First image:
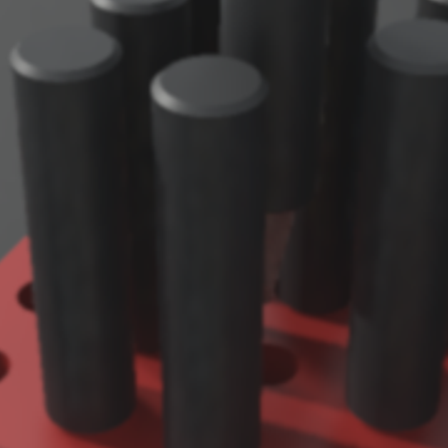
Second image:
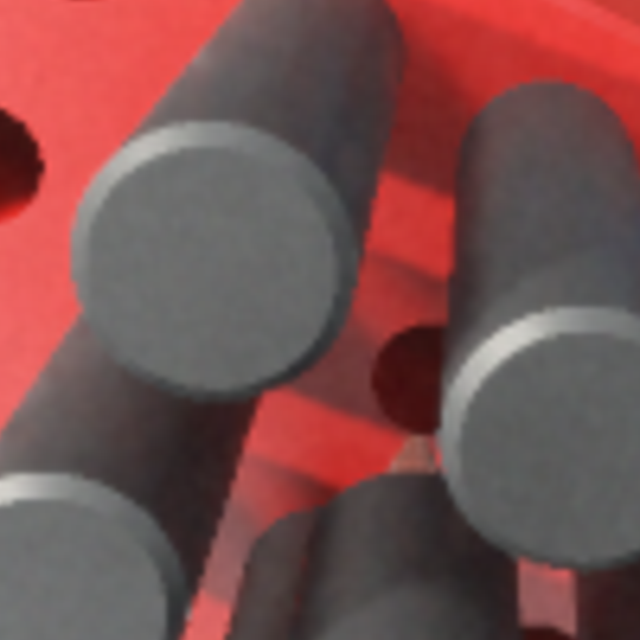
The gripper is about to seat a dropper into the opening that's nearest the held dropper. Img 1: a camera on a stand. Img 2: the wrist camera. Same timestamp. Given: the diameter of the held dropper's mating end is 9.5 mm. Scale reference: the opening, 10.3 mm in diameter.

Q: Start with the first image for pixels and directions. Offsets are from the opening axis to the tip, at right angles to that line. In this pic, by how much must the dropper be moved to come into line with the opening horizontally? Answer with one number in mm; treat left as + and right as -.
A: -1 mm

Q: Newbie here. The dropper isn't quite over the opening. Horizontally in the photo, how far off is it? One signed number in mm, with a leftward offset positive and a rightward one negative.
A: +1 mm
